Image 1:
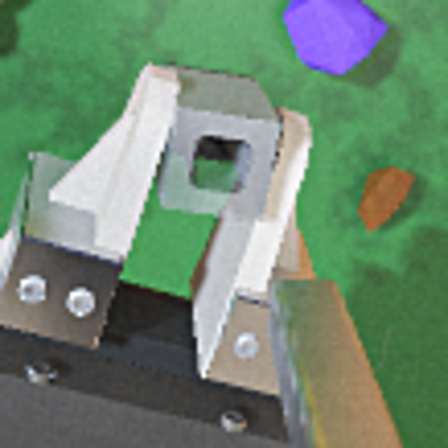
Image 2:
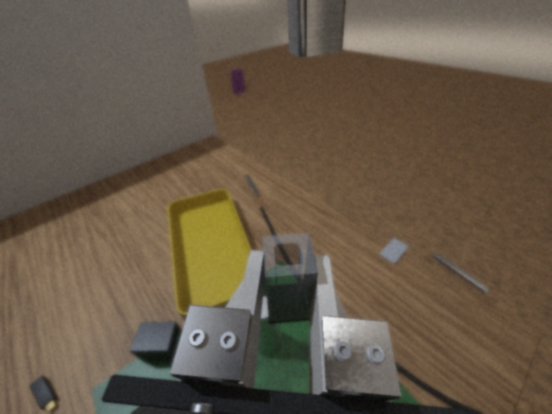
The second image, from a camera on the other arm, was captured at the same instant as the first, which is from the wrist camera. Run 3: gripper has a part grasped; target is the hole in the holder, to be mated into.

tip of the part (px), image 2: [314, 50]
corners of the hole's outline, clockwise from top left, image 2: [274, 244], [299, 242], [303, 263], [276, 265]
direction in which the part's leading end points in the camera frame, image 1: [-0.11, -0.27, 0.96]
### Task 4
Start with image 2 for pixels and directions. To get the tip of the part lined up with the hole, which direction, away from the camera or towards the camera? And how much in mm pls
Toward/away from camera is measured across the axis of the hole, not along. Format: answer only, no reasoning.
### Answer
0.7 mm towards
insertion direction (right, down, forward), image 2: [0.01, 0.73, 0.68]
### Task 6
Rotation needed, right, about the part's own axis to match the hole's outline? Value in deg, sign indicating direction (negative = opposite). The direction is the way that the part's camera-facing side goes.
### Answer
-8
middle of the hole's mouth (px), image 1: [221, 165]
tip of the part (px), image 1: [303, 312]
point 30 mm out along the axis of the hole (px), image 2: [290, 180]
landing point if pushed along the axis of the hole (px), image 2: [299, 252]
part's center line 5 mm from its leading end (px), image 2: [315, 15]
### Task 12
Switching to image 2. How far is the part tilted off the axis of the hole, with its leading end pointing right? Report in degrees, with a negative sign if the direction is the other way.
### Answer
4
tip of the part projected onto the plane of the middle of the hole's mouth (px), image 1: [243, 168]
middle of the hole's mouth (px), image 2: [288, 253]
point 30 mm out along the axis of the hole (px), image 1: [244, 227]
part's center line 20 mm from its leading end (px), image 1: [324, 382]
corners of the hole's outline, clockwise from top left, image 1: [198, 135], [253, 143], [243, 195], [189, 188]
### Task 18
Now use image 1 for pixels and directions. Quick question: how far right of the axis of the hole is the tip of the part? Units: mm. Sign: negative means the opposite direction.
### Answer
3.0
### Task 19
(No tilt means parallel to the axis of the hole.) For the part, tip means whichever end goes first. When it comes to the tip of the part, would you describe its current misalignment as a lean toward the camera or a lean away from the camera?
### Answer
Away
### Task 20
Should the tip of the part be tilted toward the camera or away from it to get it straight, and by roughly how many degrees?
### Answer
Toward the camera, 4°
